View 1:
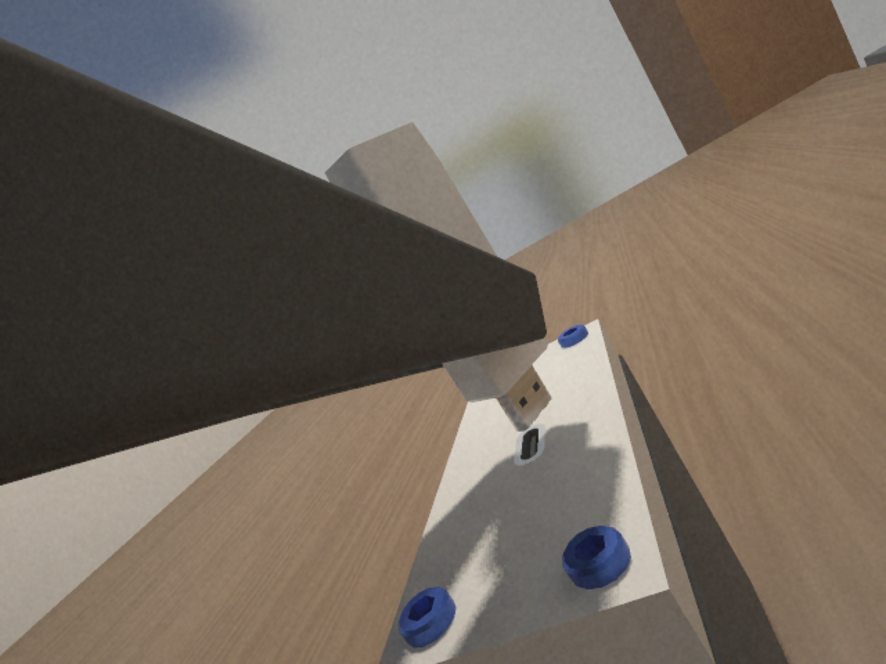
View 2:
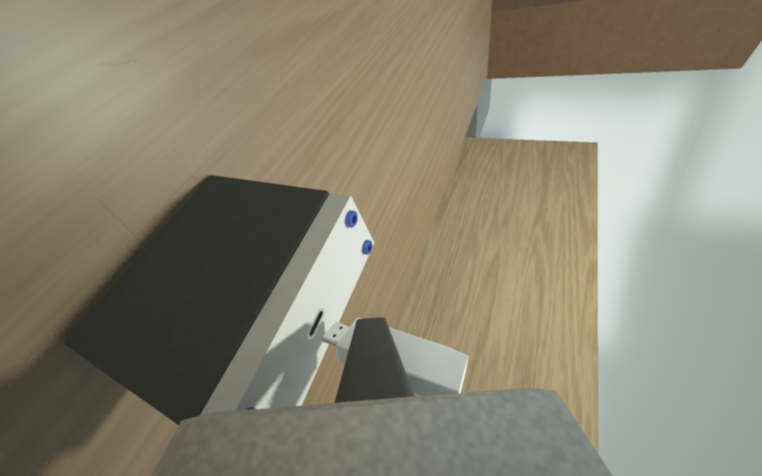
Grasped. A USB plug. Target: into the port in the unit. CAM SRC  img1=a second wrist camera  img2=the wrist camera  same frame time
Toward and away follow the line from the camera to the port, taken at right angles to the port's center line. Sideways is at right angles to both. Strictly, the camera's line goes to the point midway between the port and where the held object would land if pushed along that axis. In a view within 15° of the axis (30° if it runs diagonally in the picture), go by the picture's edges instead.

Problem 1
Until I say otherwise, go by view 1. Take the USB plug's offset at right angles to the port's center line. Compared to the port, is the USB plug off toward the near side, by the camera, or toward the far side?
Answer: Toward the near side, 1 mm.
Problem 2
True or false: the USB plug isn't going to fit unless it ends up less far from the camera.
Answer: False
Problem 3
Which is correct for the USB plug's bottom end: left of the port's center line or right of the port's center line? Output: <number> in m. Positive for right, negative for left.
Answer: 0.003
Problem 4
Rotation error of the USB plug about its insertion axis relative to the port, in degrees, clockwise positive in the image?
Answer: +32
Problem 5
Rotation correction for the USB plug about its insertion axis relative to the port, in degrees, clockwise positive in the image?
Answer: -32
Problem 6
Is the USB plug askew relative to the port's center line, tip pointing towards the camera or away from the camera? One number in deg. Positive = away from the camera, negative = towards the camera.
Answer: 0
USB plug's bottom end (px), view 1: [535, 414]
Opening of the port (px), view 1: [530, 443]
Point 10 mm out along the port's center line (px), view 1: [494, 387]
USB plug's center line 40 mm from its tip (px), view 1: [379, 163]
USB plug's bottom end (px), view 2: [329, 331]
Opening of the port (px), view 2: [316, 323]
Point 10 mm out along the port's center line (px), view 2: [342, 332]
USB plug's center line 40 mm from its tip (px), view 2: [453, 377]
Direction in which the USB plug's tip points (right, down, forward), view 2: [-0.90, -0.18, 0.39]
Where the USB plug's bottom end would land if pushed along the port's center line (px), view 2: [319, 327]
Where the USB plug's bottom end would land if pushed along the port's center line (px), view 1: [549, 437]
